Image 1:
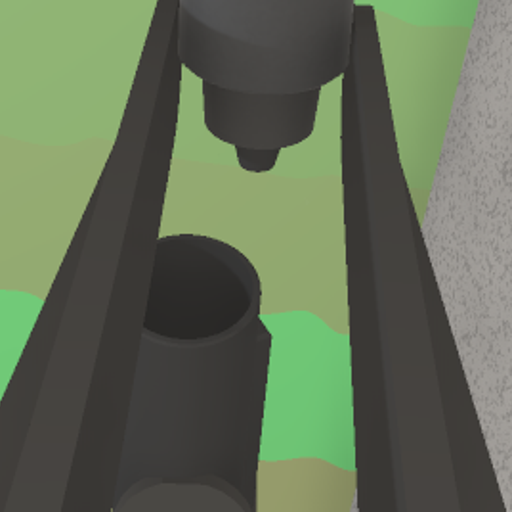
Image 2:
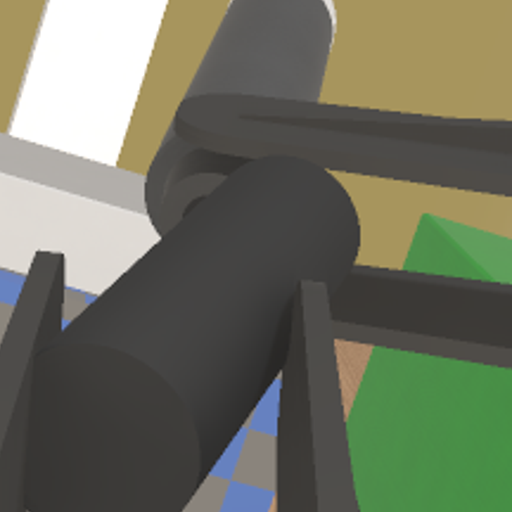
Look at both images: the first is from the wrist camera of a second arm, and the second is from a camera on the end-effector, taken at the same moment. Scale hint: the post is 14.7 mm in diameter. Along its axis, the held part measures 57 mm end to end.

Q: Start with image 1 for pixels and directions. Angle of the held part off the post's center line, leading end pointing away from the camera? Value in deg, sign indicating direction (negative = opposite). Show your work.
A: Leading end at (187, 286)
30 mm back along its center line: (179, 443)
If it were straight, that would be at (180, 479)
The difference has a component of 33.2 px farther from the camera
At about 5.71 px/mm, that's 33.2 / 5.71 = 5.8 mm
Its back end leans asin(5.8 / 30) = 11° that way, so its leading end points closer to the camera
Final answer: -11
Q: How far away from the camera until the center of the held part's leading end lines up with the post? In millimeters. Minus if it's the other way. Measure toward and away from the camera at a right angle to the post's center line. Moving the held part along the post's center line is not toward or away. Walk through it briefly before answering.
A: Image 1: leading end at (187, 286), post at (256, 162)
Image 2: leading end at (285, 229), post at (204, 239)
Let g be the gap along the axis, d the offset away from image 1's camera, and s the offset to the right in image 1
s ≈ -7.6 mm
In image 1 it looks 15.0 mm out along the axis: 0.86 g - 0.52 d - 0.01 s = 15.0
In image 2 it looks 8.3 mm across the axis (right is positive): -0.98 d + 0.19 s = 8.3
Solving: g = 11.3 mm, d = -9.9 mm
Final answer: 9.9
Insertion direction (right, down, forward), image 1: [0.06, -0.91, -0.41]
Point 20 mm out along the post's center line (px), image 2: (181, 305)
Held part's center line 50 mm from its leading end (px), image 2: (127, 410)
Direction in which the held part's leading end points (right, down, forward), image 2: [0.31, -0.33, 0.89]
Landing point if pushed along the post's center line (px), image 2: (293, 194)
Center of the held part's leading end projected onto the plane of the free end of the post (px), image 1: (190, 204)
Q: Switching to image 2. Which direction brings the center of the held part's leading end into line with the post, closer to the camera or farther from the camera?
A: Farther
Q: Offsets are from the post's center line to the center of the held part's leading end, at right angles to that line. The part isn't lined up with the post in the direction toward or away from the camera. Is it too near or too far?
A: Too near
